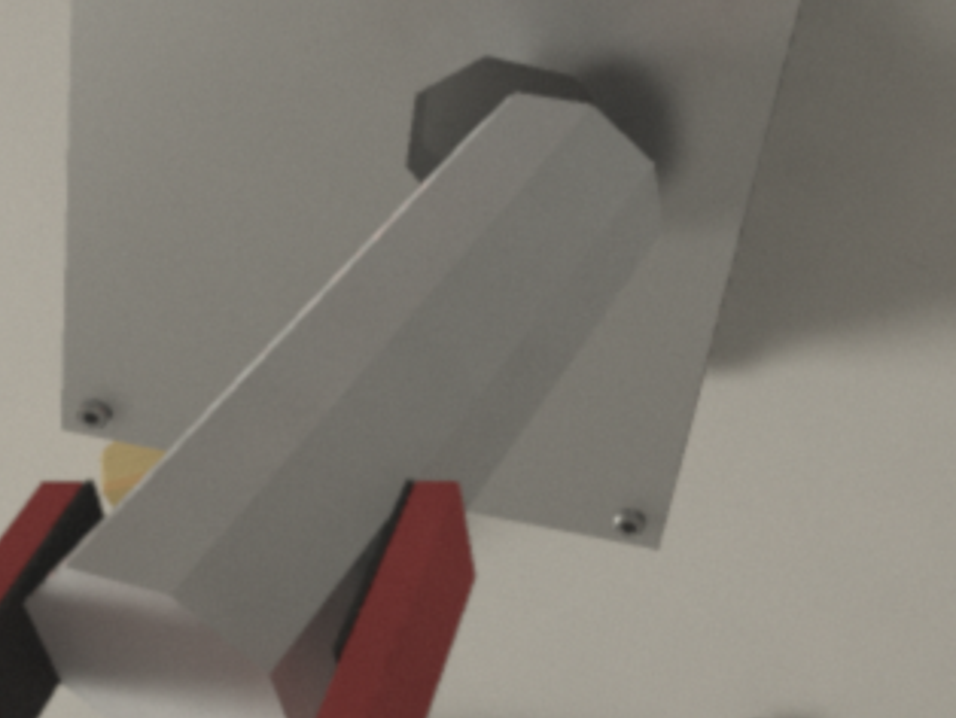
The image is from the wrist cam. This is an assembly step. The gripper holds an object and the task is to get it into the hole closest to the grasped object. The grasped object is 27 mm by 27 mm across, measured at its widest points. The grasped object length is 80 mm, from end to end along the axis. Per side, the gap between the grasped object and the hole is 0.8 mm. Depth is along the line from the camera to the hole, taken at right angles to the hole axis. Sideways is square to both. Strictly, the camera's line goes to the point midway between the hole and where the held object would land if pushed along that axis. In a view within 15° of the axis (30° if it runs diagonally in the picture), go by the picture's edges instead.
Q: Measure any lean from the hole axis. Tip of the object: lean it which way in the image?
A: Left
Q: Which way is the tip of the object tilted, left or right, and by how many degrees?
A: Right, 12 degrees
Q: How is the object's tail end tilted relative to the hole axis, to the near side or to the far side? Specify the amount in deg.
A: Far side, 12°
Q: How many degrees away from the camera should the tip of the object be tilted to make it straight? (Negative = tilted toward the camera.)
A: 12°
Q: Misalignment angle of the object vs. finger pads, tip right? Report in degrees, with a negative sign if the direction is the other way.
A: 16
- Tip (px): (567, 182)
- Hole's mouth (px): (514, 154)
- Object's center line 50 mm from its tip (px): (350, 445)
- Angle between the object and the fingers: 17°
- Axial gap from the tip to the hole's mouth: 5.7 mm
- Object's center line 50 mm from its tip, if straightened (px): (469, 427)
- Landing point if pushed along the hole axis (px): (575, 160)
